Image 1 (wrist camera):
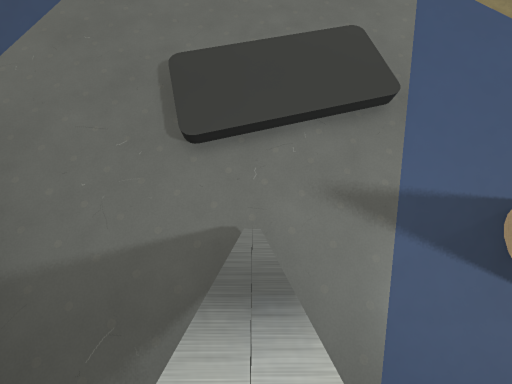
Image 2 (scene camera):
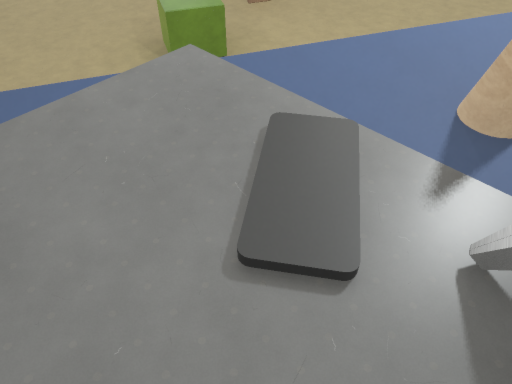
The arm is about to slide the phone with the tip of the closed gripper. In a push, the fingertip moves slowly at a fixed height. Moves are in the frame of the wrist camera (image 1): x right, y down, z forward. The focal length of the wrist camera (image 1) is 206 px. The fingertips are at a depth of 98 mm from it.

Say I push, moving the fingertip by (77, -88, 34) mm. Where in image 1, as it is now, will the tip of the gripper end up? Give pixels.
(373, 89)

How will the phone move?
It slides, and turns counterclockwise by about 10° (seen from above).

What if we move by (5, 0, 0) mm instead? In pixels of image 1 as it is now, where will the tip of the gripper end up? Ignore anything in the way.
(263, 238)
